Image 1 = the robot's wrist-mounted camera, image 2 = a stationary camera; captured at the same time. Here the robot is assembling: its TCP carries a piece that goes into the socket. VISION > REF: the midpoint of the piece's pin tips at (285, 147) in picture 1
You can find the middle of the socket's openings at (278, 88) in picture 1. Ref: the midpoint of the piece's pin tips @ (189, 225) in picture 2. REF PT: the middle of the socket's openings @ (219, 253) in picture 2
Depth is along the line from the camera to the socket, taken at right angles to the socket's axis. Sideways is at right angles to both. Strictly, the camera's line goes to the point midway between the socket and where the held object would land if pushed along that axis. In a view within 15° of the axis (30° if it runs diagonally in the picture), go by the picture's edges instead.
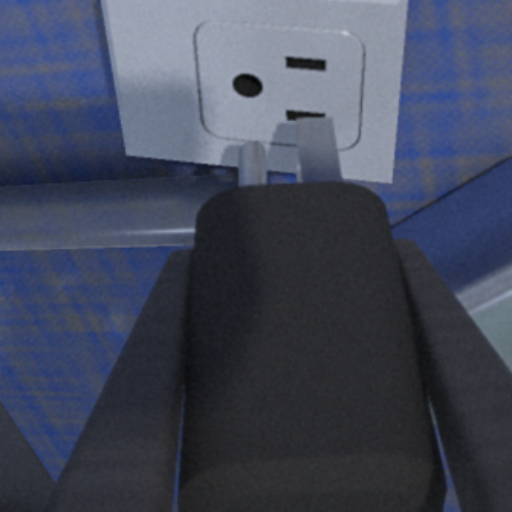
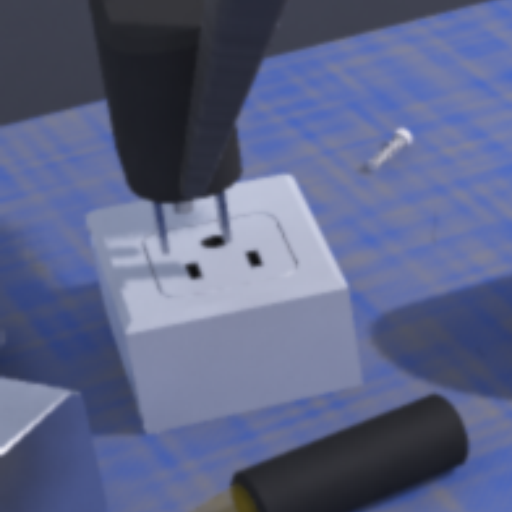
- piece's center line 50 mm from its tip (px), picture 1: (307, 447)
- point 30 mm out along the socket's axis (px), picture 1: (248, 216)
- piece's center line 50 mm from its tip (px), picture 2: (159, 35)
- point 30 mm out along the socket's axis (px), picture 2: (197, 132)
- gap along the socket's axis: 9.7 mm
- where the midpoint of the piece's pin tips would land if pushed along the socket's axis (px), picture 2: (197, 264)
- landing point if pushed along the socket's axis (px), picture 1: (292, 111)

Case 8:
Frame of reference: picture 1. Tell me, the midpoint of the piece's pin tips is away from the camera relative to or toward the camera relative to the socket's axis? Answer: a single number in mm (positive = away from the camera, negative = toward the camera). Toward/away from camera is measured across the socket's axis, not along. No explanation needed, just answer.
4.7

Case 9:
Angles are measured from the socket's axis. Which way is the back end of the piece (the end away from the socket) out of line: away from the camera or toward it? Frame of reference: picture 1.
Toward it

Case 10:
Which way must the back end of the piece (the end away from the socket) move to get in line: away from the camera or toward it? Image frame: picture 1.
Away from the camera

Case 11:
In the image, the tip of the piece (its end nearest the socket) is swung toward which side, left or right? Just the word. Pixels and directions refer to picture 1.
left
